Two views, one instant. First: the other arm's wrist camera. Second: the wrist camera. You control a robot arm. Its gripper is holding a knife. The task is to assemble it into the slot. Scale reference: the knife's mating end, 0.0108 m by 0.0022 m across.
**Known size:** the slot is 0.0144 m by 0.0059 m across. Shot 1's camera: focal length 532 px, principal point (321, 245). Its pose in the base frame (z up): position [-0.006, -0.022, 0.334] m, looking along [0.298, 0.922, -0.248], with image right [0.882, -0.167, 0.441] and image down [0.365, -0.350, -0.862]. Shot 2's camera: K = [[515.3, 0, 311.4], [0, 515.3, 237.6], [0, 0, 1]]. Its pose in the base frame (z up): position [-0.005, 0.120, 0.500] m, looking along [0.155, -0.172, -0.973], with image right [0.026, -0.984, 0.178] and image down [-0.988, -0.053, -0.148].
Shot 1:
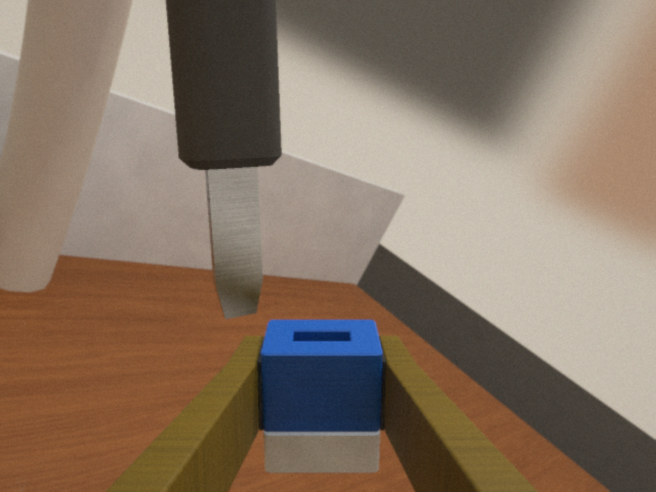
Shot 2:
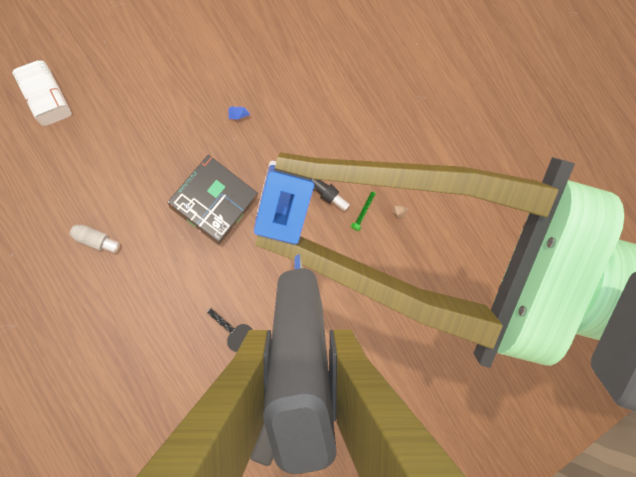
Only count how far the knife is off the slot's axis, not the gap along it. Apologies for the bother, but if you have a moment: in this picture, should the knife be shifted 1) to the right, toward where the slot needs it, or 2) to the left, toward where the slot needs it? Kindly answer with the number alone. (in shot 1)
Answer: 1

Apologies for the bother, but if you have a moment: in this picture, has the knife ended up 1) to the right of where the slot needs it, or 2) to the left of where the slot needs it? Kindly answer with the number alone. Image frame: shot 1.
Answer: 2

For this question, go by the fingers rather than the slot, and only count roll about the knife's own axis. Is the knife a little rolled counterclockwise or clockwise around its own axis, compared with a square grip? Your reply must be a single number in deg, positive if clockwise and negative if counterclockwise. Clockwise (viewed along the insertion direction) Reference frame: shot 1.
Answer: -12

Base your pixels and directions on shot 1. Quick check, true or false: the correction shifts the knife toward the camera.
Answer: False

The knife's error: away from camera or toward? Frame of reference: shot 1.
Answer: Toward the camera.

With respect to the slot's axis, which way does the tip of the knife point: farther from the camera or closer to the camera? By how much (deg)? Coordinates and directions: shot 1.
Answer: closer, 2°

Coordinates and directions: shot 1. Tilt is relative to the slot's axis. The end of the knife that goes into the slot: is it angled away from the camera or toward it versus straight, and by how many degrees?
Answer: Toward the camera, 2°

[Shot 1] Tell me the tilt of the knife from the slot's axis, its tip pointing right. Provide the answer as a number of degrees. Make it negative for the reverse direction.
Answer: +1

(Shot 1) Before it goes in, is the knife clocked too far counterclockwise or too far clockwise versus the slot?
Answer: counterclockwise

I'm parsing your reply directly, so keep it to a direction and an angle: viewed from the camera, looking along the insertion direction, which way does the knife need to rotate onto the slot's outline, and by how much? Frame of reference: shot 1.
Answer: clockwise 27°
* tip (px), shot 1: (240, 315)
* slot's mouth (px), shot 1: (321, 335)
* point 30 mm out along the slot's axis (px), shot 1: (321, 219)
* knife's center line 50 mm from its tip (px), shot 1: (226, 84)
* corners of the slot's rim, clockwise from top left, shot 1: (293, 330), (349, 330), (350, 340), (292, 340)
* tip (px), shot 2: (300, 261)
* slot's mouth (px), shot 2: (283, 208)
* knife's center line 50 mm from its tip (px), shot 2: (300, 312)
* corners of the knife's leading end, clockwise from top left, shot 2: (297, 254), (299, 253), (303, 269), (300, 269)
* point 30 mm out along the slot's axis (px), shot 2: (284, 227)
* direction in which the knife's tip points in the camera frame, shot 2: [-0.02, -0.30, 0.95]
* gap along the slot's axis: 10.5 mm
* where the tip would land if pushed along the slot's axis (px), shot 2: (299, 254)
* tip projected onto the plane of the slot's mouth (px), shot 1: (242, 357)

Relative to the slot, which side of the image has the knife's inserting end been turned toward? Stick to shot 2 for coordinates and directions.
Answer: Right

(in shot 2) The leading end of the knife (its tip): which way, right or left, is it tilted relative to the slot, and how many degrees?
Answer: Right, 2°

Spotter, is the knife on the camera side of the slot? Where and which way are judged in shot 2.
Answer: No

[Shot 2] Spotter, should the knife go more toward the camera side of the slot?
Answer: Yes
